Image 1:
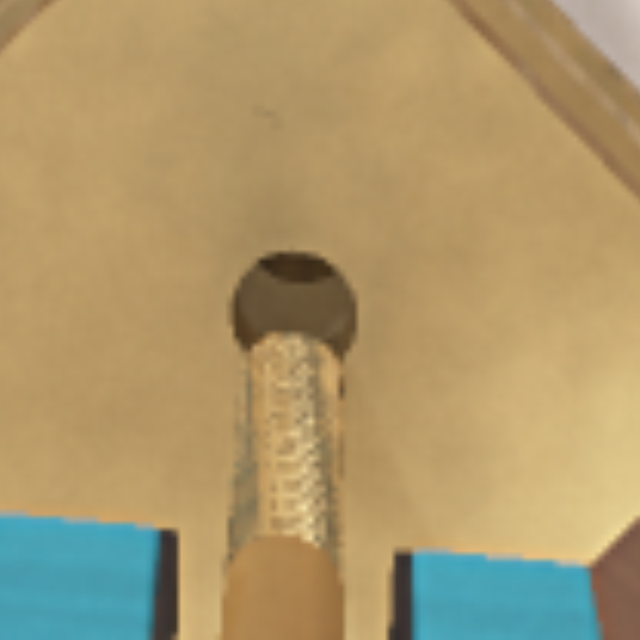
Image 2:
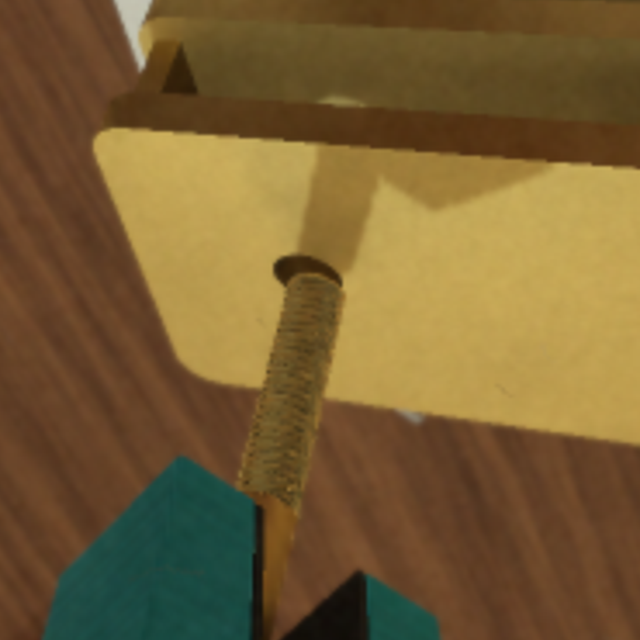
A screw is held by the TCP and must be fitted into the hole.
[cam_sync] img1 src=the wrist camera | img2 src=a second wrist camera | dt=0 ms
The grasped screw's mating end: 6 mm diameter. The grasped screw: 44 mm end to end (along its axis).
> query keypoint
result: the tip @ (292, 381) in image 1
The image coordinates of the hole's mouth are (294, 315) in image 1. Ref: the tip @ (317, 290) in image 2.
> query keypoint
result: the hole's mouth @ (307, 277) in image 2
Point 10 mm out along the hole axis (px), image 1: (290, 384)
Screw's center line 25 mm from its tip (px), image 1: (283, 611)
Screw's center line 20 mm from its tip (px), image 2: (273, 476)
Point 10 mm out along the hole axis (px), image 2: (285, 364)
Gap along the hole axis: 2.6 mm
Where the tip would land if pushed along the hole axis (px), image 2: (322, 267)
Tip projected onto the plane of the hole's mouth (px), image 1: (293, 363)

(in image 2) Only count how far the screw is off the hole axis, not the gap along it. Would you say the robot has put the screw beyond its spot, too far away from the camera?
No
